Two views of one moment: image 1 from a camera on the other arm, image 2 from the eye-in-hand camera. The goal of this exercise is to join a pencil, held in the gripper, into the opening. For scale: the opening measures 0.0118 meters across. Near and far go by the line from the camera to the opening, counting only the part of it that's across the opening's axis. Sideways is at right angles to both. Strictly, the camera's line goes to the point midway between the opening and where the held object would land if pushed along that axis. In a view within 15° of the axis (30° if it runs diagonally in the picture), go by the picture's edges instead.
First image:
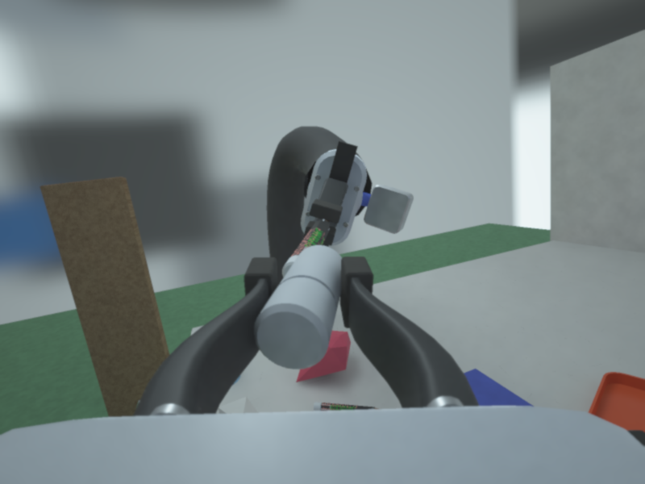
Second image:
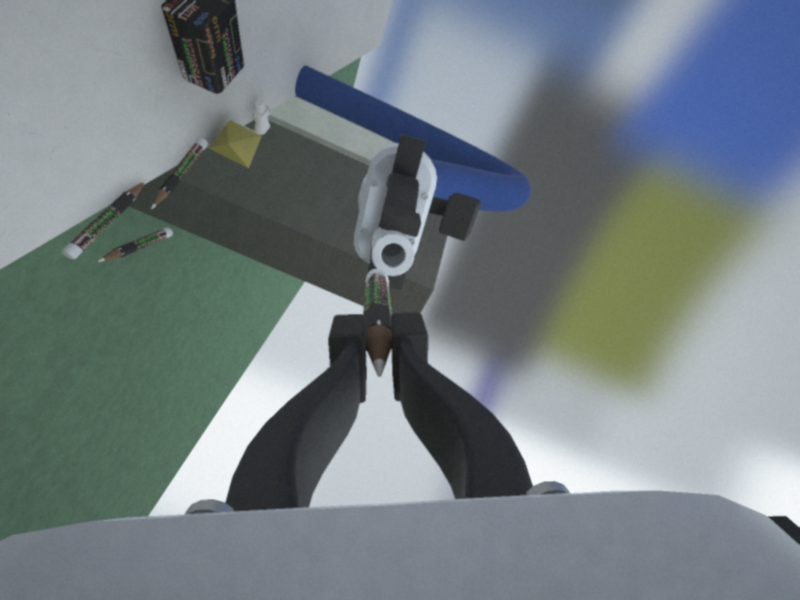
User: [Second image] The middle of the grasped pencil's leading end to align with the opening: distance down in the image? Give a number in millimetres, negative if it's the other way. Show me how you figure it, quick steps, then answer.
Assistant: Leading end at [377, 279], opening at [393, 255]
Gap along the axis ≈ 4.3 mm
Pushed straight in, it lands at [376, 277]
Its miss has a component of 21.7 px down in the image
Scale that way ≈ 1.99 px/mm
Offset = 21.7 / 1.99 = 10.9 mm
Answer: -10.9
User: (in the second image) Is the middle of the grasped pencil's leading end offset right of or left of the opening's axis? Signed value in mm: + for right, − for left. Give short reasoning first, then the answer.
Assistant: Leading end at [377, 279], opening at [393, 255]
Gap along the axis ≈ 4.3 mm
Pushed straight in, it lands at [376, 277]
Its miss has a component of 16.4 px left
Scale that way ≈ 2.03 px/mm
Offset = 16.4 / 2.03 = 8.1 mm
Answer: -8.1
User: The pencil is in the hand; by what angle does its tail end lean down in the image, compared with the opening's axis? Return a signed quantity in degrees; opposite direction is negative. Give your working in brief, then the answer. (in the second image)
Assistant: Leading end at [377, 279]
50 mm back along its center line: [377, 311]
If it were straight, that would be at [377, 311]
The difference has a component of 0.0 px down in the image
At about 2.6 px/mm, that's 0.0 / 2.6 = 0.0 mm
Its tail end leans asin(0.0 / 50) = 0° that way
Answer: 0
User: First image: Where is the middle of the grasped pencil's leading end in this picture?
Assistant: [293, 273]
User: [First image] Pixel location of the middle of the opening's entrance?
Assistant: [320, 269]
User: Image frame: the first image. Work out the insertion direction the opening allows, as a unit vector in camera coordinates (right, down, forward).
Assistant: [-0.16, 0.31, -0.94]
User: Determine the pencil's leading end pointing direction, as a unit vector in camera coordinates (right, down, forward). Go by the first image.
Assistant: [-0.16, 0.31, -0.94]
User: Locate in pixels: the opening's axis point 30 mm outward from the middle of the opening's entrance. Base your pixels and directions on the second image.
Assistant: [396, 267]
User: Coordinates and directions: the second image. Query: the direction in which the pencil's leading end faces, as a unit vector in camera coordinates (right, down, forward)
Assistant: [-0.06, -0.28, 0.96]
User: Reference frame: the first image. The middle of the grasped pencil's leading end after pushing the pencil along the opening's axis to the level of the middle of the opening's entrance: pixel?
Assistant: [290, 278]
